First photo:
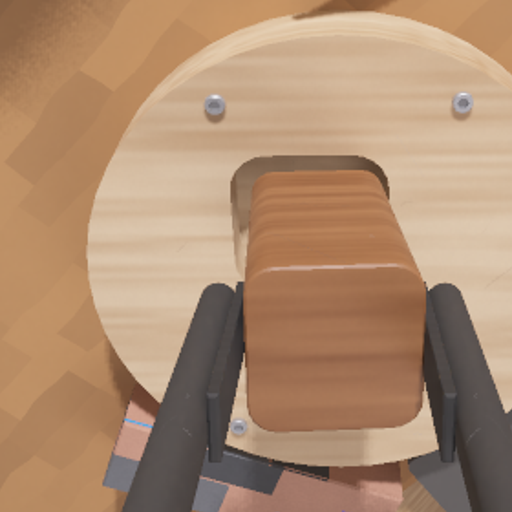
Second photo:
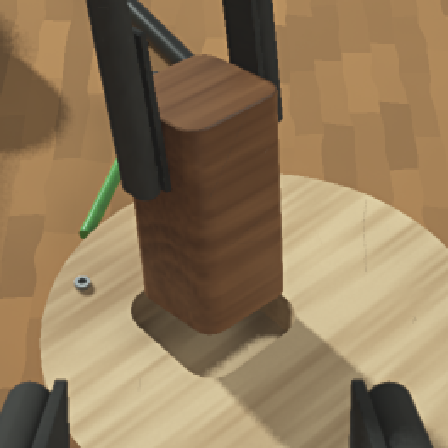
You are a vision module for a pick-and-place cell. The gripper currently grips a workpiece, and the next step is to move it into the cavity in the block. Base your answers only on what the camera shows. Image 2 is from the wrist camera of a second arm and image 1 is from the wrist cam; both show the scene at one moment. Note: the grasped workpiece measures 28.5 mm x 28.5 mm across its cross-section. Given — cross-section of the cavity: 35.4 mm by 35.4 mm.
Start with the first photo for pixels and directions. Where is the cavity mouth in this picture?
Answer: (310, 226)
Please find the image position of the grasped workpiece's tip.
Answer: (317, 233)
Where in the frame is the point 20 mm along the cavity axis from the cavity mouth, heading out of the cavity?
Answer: (308, 273)
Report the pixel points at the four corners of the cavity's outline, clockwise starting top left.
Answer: (227, 156), (389, 154), (387, 291), (237, 292)
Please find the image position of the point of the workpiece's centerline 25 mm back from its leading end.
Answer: (323, 274)
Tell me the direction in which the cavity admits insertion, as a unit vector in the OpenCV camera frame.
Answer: [0.00, -0.46, 0.89]
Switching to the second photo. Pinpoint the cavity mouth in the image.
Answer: (212, 311)
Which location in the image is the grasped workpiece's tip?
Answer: (214, 290)
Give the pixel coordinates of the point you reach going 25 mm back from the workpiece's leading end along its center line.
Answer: (207, 211)
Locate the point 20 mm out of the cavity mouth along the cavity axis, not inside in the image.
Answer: (214, 260)
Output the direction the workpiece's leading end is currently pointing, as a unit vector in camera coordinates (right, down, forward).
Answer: [0.06, 0.80, 0.60]
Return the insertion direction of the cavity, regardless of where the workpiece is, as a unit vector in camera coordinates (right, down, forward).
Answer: [-0.02, 0.67, 0.74]
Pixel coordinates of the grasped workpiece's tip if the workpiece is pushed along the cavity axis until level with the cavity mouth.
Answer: (213, 305)
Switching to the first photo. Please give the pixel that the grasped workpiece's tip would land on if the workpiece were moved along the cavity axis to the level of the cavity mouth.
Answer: (317, 220)
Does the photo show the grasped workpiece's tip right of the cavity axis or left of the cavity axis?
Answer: Right
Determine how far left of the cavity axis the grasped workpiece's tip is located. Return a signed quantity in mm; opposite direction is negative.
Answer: -1.6
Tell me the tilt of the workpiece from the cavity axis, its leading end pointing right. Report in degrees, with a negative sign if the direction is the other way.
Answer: -3.2
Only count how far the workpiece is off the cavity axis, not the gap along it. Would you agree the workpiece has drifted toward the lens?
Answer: Yes
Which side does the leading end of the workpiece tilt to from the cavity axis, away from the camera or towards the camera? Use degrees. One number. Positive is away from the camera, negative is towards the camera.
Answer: +11.6
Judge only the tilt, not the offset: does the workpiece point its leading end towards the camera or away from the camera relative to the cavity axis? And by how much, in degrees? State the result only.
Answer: 11.6° away
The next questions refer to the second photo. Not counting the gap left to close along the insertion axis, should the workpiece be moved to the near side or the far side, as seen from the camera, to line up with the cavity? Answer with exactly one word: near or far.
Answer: near
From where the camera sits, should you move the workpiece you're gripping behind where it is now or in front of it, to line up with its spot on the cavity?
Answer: In front
